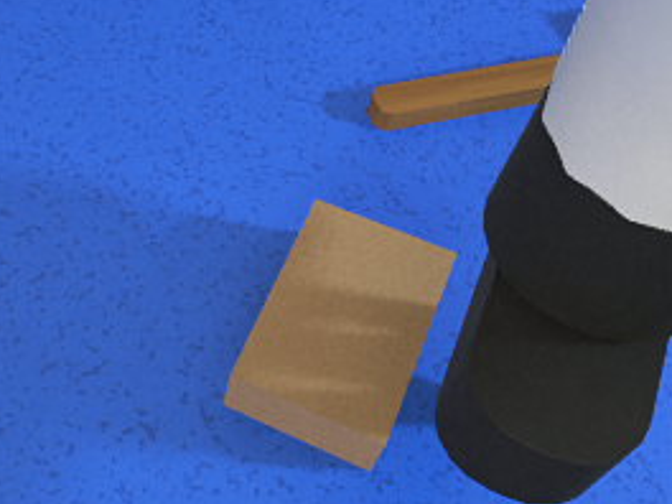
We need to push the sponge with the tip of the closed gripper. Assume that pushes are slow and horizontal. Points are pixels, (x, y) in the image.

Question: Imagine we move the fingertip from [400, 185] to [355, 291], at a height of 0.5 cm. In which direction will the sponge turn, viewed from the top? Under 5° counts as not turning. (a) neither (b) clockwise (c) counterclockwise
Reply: a
